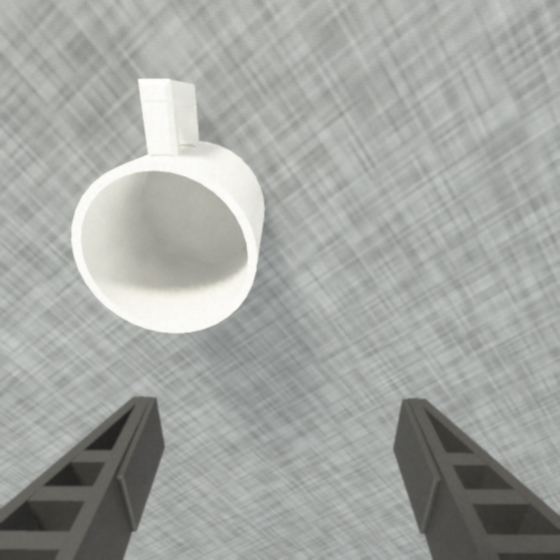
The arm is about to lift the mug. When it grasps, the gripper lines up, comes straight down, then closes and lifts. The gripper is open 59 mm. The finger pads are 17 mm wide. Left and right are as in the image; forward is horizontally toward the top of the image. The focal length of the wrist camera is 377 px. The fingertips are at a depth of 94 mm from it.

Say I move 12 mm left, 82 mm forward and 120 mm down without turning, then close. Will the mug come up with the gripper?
No

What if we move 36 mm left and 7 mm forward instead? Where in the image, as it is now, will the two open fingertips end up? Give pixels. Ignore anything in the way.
[9, 402] and [251, 403]

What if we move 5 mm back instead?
[164, 438] and [394, 439]
